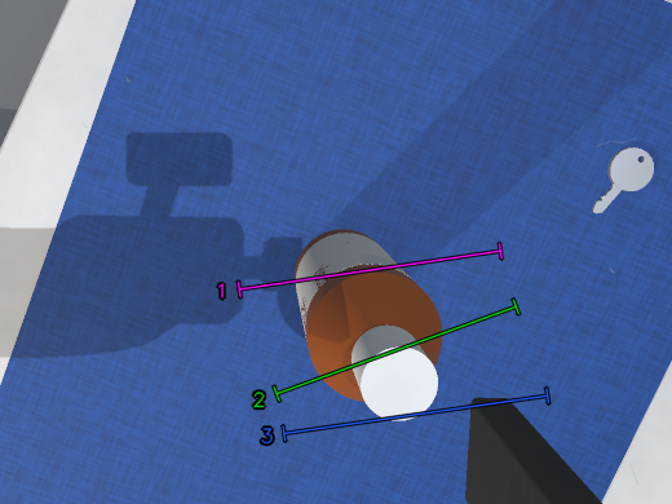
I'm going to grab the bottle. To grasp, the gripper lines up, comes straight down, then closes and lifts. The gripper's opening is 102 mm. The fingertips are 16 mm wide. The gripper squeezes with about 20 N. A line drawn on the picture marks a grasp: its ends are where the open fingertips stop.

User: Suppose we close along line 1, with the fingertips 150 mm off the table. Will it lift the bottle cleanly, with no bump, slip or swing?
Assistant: No
